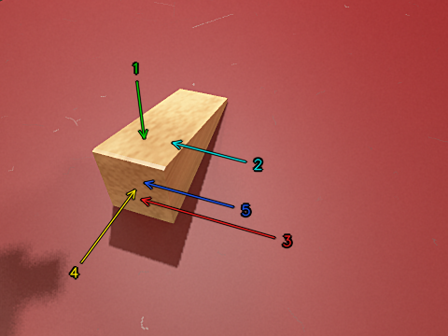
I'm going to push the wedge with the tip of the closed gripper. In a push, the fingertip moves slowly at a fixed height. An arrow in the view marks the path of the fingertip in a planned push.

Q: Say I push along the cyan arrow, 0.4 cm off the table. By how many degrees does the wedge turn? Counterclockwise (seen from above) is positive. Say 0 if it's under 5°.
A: 35
